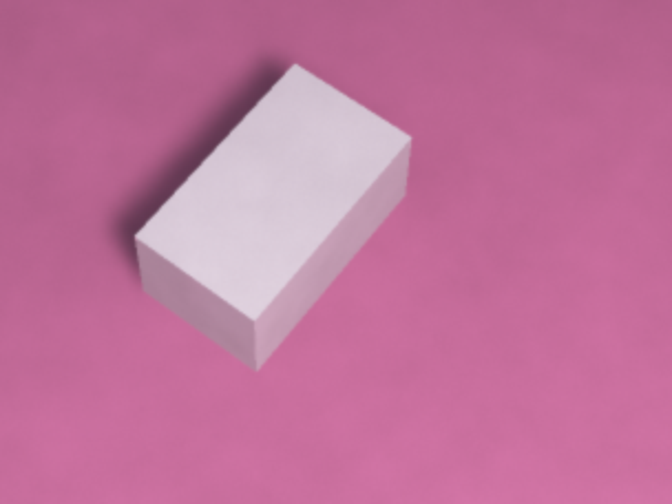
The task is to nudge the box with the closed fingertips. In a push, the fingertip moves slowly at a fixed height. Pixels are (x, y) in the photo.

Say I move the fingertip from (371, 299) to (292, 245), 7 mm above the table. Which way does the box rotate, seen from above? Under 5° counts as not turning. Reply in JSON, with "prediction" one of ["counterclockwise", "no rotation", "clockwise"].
{"prediction": "no rotation"}
